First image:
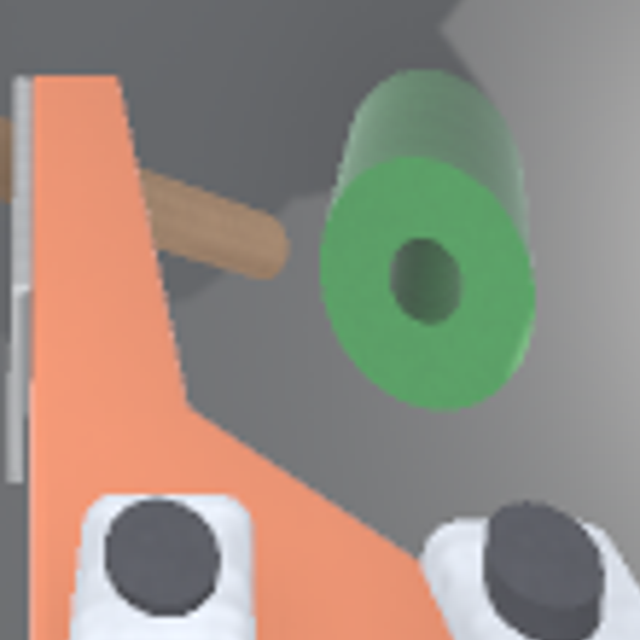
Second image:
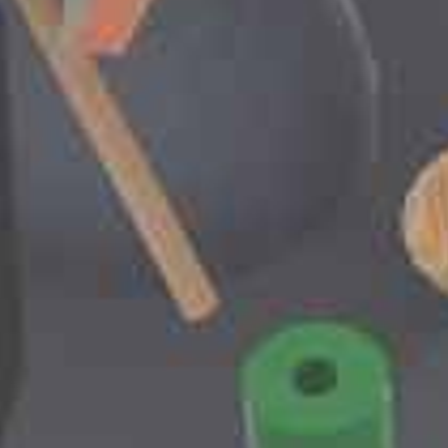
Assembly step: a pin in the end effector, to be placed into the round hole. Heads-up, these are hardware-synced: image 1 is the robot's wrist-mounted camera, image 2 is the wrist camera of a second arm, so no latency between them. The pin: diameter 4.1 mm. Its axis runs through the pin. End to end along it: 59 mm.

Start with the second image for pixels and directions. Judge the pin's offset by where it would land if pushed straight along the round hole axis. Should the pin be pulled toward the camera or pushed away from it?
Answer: pulled

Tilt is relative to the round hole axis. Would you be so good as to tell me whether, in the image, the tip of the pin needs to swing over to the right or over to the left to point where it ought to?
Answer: It needs to swing 19° over to the left.

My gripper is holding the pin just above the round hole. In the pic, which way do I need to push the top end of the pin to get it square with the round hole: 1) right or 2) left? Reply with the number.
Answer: 1

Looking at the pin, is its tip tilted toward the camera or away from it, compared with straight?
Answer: toward

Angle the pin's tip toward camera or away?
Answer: away

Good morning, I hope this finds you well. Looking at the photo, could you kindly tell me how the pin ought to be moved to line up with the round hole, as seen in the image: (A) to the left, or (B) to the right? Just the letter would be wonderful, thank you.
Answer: B

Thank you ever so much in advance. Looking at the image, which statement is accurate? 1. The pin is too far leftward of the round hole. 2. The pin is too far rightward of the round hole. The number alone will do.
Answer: 1

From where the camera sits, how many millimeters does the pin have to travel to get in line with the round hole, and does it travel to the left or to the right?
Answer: 11.7 mm, to the right
